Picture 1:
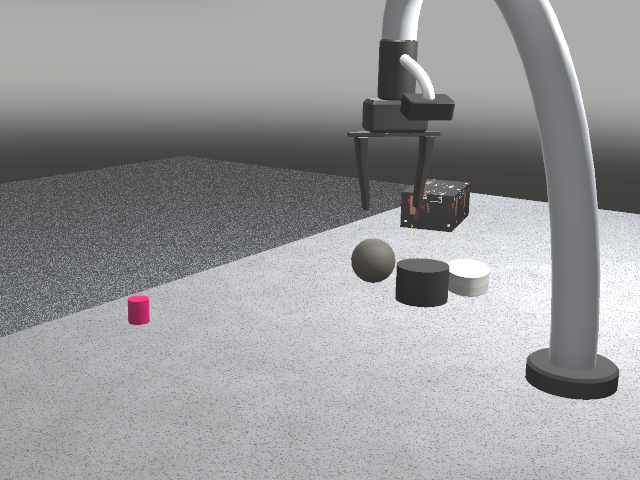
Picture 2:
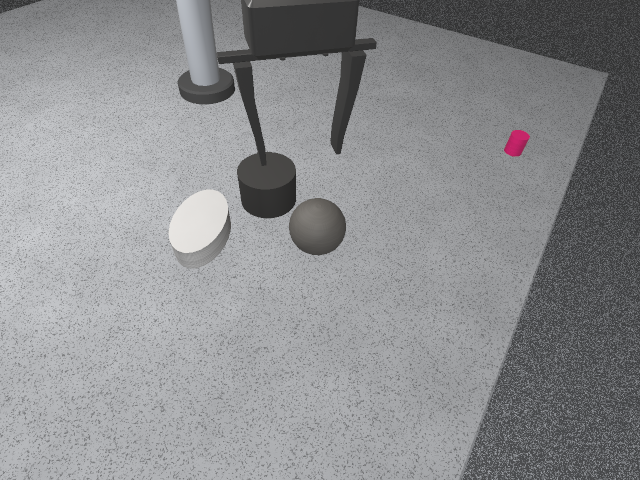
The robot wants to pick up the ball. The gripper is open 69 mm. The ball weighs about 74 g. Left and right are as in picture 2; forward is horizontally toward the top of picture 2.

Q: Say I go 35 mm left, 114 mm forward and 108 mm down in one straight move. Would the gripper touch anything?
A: Yes
